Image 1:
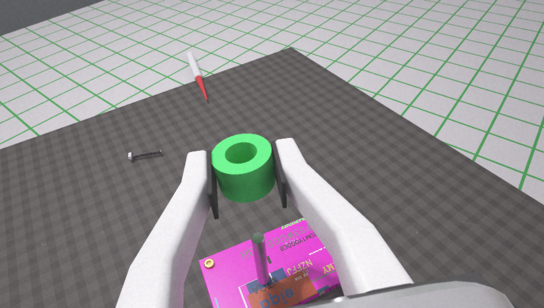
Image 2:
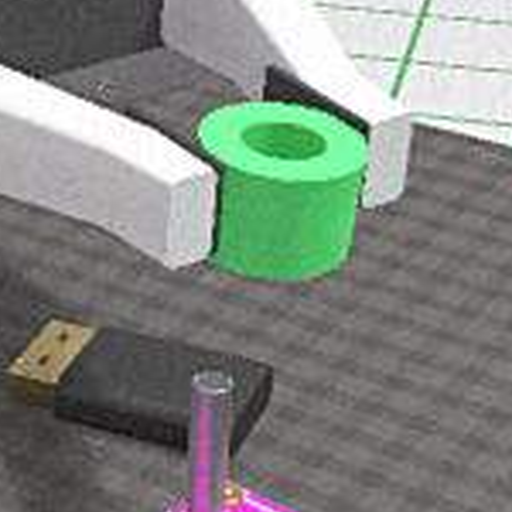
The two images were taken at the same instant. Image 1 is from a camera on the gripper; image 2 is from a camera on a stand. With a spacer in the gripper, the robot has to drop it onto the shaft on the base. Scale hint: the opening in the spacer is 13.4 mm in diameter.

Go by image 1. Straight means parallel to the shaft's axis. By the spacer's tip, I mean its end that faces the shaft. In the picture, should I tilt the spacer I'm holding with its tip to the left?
Yes
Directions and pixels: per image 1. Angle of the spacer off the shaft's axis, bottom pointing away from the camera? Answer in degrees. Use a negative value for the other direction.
-3
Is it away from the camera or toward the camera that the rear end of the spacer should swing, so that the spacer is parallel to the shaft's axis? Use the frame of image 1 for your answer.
toward
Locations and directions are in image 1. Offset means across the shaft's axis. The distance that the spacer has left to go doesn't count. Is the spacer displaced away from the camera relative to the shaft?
Yes
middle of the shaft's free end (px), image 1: (257, 237)
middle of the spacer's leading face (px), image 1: (247, 181)
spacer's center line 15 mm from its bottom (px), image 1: (241, 155)
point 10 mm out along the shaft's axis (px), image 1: (256, 225)
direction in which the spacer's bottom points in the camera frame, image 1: [0.11, 0.75, 0.65]
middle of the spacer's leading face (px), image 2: (265, 239)
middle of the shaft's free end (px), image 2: (213, 380)
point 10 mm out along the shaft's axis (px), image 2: (216, 328)
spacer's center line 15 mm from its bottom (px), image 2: (281, 151)
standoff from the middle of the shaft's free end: 30 mm
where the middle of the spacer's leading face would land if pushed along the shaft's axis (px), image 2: (253, 406)
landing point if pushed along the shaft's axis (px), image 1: (253, 221)
